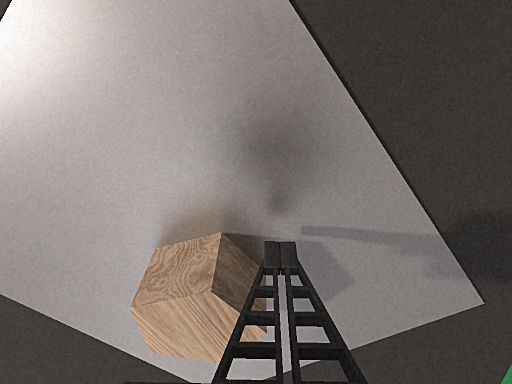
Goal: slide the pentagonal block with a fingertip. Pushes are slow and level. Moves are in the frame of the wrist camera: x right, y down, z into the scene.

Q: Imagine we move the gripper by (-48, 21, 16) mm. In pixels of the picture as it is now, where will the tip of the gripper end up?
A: (200, 274)

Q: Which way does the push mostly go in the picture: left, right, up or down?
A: left

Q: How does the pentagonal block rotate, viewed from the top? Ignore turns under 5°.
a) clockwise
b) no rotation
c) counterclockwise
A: c

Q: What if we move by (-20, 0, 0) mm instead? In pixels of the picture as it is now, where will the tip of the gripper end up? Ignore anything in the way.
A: (244, 245)

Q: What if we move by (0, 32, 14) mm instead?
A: (277, 293)
